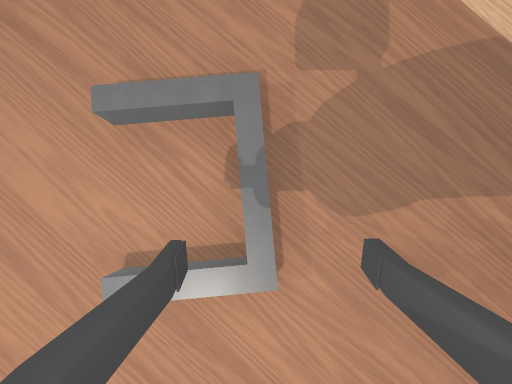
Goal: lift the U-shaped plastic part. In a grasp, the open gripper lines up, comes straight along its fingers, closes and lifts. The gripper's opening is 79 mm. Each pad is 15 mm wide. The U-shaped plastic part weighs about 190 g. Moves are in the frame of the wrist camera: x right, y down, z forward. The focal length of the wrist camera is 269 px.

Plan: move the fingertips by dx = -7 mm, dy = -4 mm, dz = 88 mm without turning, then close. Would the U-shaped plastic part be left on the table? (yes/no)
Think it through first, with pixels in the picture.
Open fingertips: (207, 223) and (308, 222)
Their height above the table: 8 mm
Way in: clear.
The fingers overlap it by 26 mm from their tips.
Width at the pads: 20 mm
Once gripped, the pads press on it head-on.
Weight: about 190 g
Center of mass: (209, 185)
The pads can hold that.
Answer: no
